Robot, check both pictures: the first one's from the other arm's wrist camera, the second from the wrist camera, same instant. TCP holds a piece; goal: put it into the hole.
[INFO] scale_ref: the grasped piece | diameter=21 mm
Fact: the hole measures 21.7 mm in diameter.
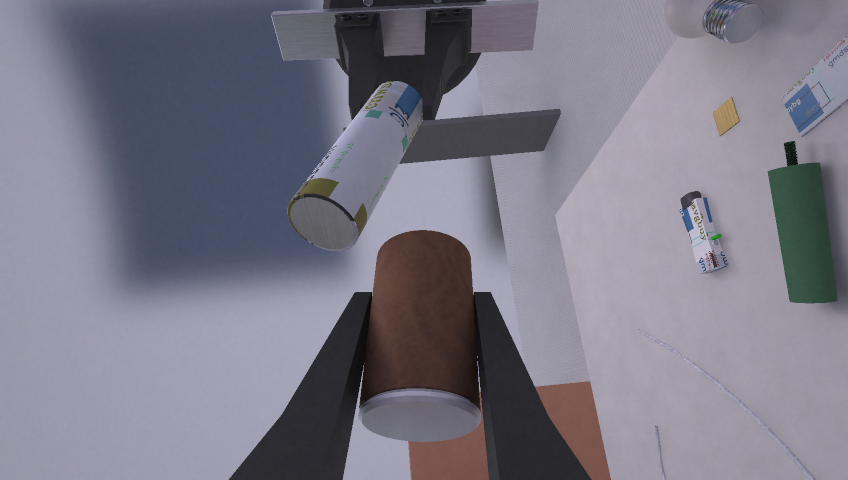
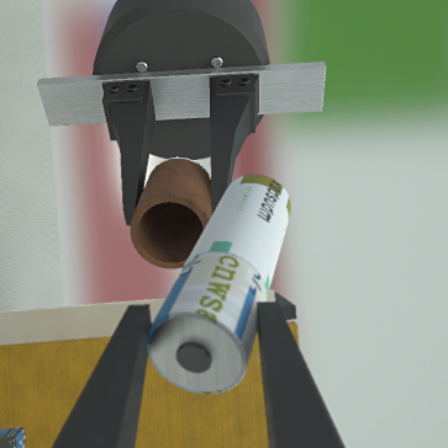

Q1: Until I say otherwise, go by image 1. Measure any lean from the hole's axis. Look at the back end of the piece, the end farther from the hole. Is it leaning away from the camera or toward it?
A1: Away
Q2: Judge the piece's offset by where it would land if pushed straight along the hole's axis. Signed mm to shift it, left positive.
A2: -29 mm
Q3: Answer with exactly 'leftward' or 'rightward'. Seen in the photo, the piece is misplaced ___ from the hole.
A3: leftward
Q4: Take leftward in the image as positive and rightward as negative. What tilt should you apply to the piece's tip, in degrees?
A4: -14.6°
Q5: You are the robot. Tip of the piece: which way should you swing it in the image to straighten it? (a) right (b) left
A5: a
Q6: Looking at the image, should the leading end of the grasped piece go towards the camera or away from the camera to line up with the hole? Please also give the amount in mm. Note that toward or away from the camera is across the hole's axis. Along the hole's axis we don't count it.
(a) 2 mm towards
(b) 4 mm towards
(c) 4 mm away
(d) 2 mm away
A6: c
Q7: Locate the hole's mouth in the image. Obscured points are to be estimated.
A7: (423, 260)
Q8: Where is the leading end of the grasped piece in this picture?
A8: (322, 224)
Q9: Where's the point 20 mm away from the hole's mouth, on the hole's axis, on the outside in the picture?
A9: (425, 211)
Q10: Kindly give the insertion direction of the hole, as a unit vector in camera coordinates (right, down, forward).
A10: [-0.02, 0.75, -0.66]
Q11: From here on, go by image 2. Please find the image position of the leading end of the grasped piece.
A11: (256, 205)
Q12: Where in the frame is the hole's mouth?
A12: (170, 233)
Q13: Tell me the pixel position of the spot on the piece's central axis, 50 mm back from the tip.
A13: (218, 297)
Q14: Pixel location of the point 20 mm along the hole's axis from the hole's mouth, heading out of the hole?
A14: (165, 260)
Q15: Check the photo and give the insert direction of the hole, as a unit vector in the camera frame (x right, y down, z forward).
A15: [0.03, -0.38, 0.92]
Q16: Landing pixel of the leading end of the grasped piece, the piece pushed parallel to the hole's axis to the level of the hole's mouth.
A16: (255, 199)
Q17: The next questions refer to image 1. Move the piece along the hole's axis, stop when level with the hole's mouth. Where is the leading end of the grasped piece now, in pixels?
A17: (319, 237)
